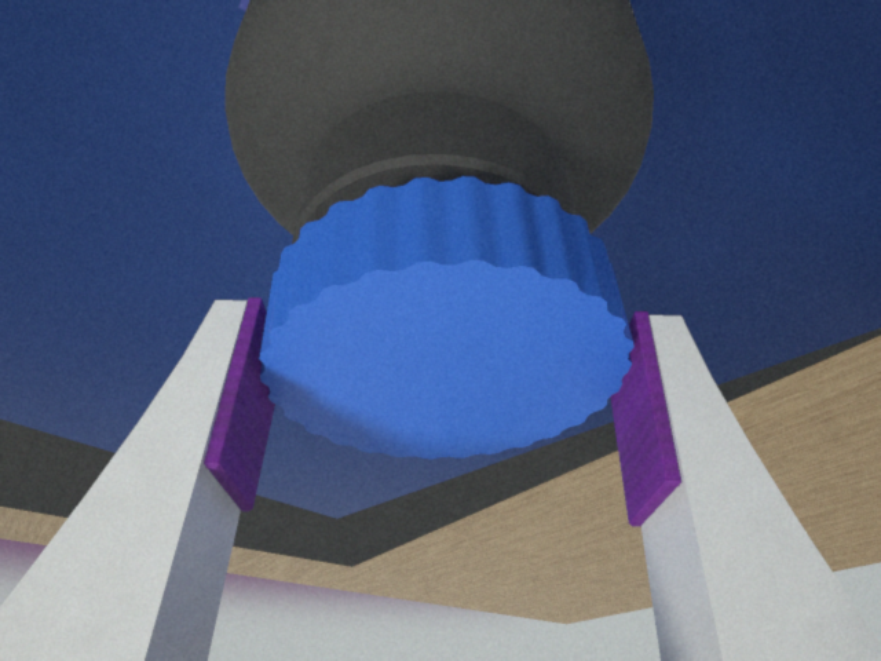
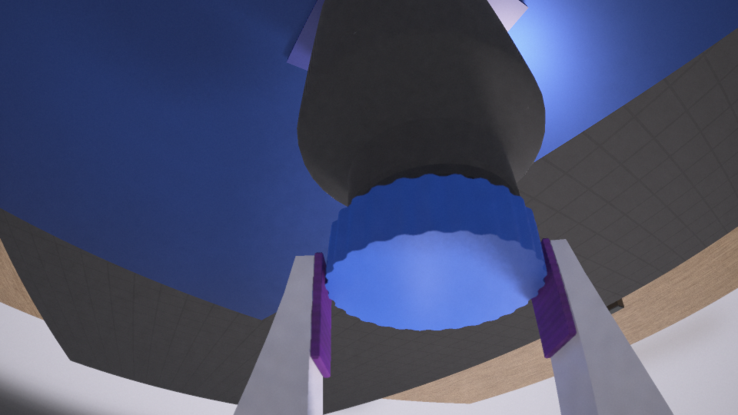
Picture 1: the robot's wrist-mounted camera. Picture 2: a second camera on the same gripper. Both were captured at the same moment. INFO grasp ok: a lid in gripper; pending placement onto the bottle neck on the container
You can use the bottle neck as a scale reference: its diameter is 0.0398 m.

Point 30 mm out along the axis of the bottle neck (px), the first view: (431, 482)
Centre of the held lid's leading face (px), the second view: (433, 243)
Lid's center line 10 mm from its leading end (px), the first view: (446, 371)

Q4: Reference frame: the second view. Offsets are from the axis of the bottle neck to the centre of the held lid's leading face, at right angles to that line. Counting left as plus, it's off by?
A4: 1 mm

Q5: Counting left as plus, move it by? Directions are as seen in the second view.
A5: -1 mm
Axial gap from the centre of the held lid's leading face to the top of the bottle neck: 6 mm
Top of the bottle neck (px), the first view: (436, 274)
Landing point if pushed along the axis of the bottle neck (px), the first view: (443, 275)
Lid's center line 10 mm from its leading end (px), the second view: (435, 285)

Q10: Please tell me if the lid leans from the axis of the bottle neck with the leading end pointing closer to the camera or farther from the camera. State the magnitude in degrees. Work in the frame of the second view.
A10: 0.3° closer
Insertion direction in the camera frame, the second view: [-0.01, -0.78, 0.62]
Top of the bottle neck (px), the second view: (435, 223)
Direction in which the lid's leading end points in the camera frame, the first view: [-0.04, -0.81, 0.58]
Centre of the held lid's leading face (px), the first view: (443, 308)
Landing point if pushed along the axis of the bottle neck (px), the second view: (431, 222)

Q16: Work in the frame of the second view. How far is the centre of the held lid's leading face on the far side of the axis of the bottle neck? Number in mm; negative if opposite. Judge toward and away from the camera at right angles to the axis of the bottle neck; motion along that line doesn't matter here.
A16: 0

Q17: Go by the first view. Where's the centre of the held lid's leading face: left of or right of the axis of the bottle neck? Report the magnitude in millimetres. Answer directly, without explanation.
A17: 1 mm right

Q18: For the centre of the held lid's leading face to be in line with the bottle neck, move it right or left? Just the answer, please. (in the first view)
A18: Left
